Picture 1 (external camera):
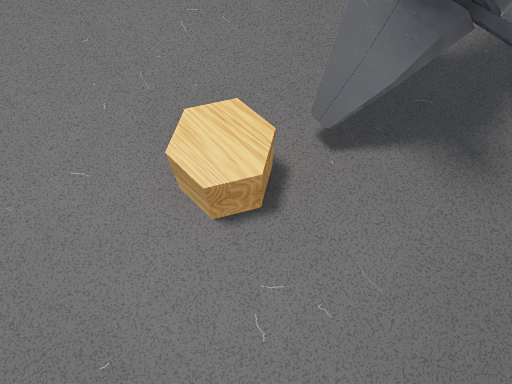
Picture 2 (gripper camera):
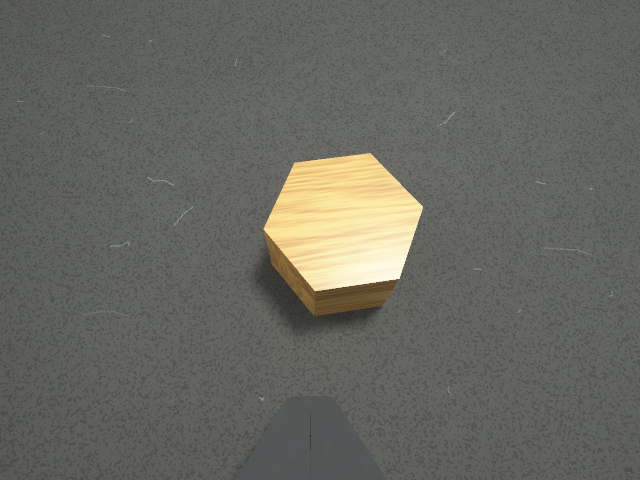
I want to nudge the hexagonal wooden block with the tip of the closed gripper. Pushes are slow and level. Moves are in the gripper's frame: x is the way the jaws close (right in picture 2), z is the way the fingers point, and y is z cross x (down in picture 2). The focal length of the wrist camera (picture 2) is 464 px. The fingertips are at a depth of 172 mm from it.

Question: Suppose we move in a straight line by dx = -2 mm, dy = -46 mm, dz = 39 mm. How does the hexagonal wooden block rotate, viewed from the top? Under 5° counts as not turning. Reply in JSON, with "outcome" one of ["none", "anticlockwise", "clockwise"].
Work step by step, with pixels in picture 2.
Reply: The push goes from (310, 400) to (303, 248).
In picture 2, it goes mostly up.
The center of mass is at (341, 238).
The push's line passes left of the center of mass.
Pushing up, left of the center of mass, turns it clockwise.
Answer: {"outcome": "clockwise"}
